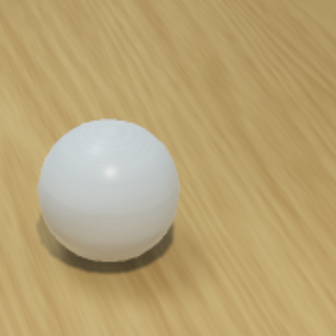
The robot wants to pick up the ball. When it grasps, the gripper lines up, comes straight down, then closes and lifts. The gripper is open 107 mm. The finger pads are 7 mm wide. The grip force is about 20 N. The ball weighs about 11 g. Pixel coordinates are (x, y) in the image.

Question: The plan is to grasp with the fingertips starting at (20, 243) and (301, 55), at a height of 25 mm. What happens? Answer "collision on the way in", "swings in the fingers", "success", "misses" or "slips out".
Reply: slips out
